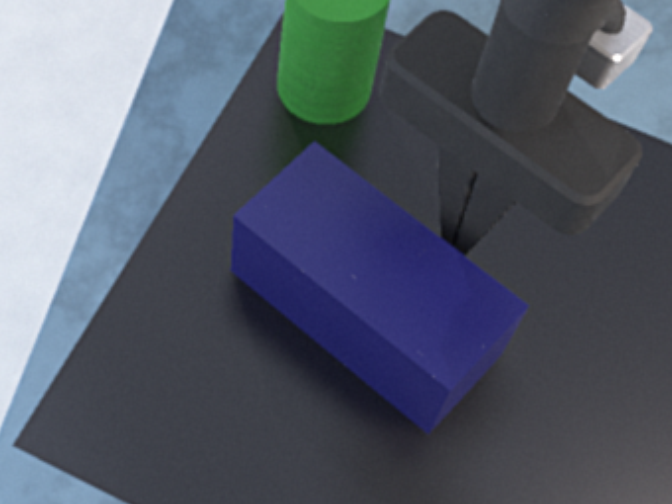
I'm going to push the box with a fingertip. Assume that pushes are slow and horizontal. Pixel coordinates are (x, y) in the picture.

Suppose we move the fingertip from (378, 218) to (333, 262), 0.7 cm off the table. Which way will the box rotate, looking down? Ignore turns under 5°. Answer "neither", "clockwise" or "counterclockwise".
counterclockwise
